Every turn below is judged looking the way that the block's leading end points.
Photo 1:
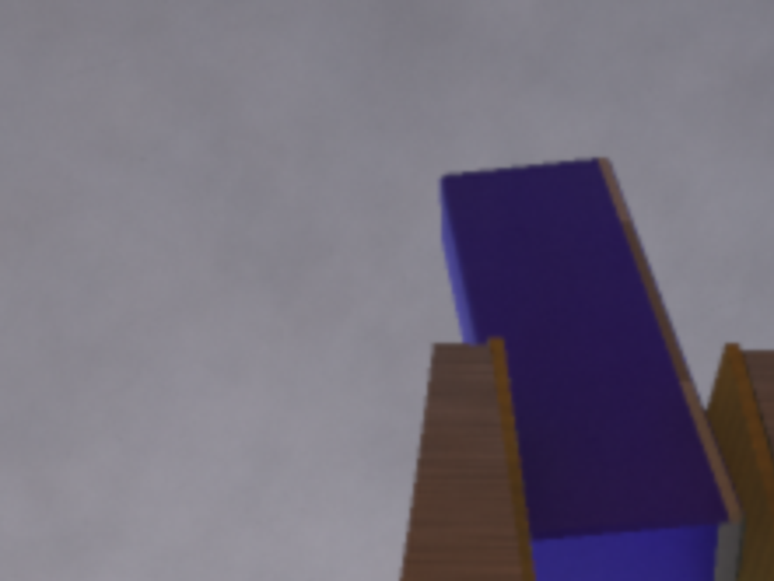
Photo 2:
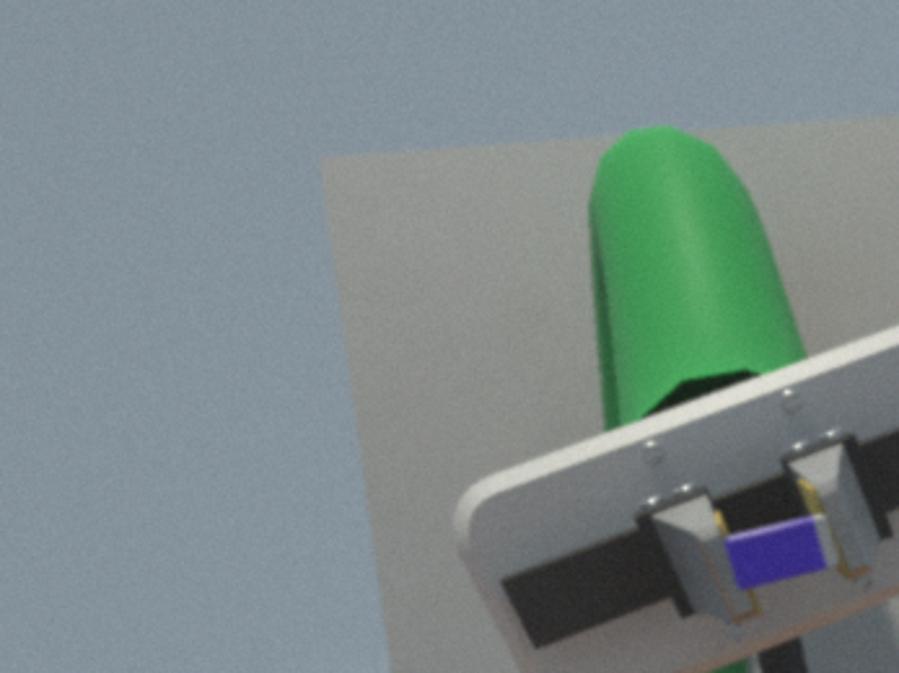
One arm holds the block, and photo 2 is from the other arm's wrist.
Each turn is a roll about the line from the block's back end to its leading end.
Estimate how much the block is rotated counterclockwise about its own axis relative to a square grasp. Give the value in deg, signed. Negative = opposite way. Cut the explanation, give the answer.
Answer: 7
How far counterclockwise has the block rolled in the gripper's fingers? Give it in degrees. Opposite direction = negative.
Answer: 7
